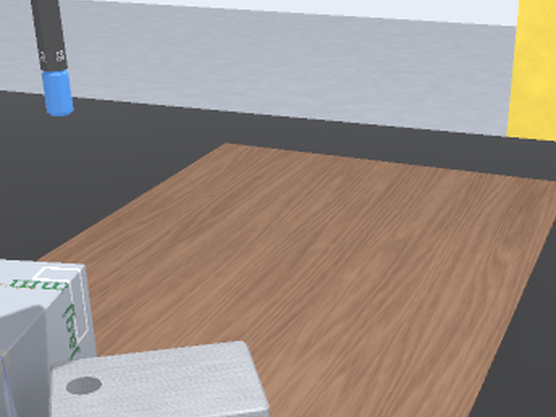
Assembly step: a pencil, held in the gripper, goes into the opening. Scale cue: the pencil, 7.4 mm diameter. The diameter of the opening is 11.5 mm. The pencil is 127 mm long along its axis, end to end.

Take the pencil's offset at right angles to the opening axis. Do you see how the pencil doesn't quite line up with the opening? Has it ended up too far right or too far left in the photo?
It's ended up too far right.
